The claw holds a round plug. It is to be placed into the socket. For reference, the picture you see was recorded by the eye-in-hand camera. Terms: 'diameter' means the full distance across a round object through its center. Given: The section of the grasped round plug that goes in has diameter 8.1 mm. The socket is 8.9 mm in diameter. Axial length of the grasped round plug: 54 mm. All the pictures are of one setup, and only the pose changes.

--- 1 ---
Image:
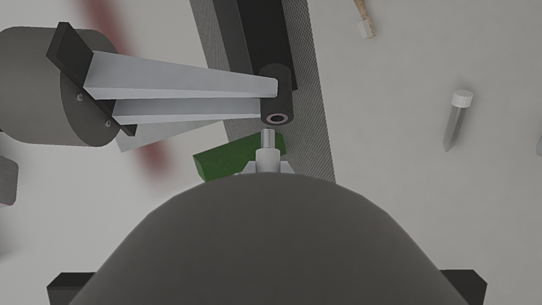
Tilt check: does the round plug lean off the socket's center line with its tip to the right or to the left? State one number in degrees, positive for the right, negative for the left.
2.1
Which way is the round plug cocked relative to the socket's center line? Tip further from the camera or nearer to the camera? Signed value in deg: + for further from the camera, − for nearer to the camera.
-4.8

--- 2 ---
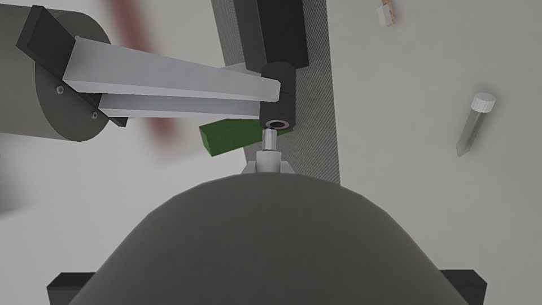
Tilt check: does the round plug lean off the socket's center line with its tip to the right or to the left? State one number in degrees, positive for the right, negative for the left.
0.7
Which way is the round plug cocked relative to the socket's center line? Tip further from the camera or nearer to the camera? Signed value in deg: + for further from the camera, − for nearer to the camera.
-10.8

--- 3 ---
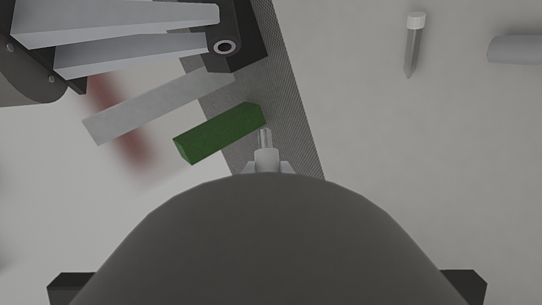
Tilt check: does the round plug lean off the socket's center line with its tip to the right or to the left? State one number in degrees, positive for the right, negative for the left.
5.7
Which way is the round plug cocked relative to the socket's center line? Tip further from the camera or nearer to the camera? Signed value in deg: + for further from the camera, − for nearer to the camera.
0.6

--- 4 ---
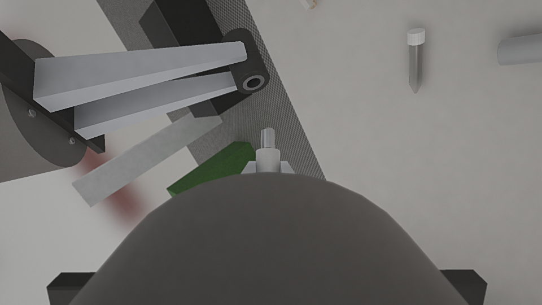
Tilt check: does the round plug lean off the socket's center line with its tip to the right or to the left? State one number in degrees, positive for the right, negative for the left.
19.8
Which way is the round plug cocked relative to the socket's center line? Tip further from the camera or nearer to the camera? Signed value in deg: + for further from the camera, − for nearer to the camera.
-3.8

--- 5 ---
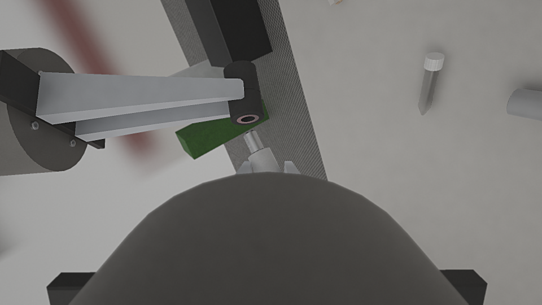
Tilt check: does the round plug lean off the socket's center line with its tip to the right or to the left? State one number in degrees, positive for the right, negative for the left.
-15.9
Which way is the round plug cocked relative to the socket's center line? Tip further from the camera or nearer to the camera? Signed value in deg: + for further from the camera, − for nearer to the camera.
-3.0
